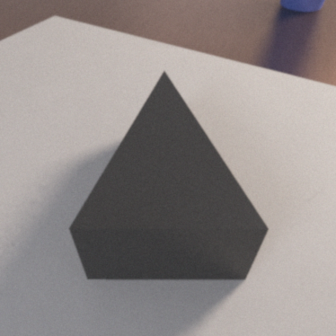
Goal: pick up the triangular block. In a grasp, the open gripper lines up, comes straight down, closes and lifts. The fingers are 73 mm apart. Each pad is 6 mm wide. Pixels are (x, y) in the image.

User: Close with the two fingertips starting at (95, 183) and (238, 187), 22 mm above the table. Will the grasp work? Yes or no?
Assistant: Yes
